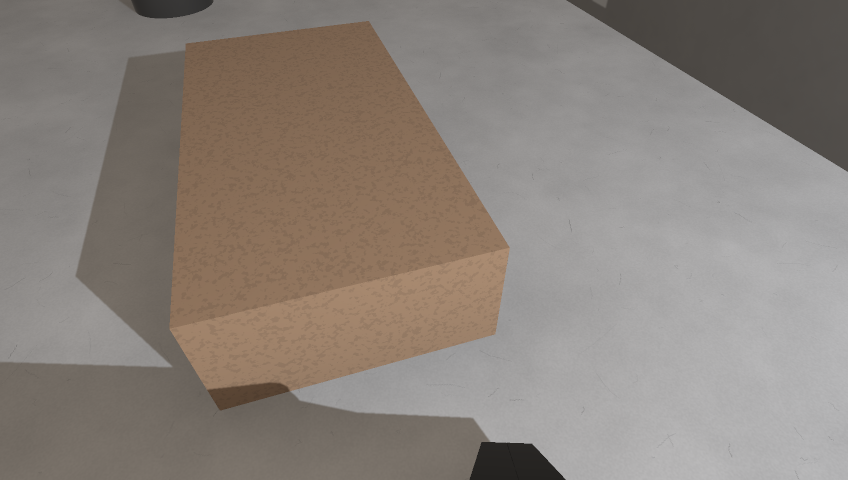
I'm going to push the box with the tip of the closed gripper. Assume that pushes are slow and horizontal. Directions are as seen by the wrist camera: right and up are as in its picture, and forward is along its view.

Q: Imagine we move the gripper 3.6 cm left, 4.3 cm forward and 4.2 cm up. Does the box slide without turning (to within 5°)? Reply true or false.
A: true
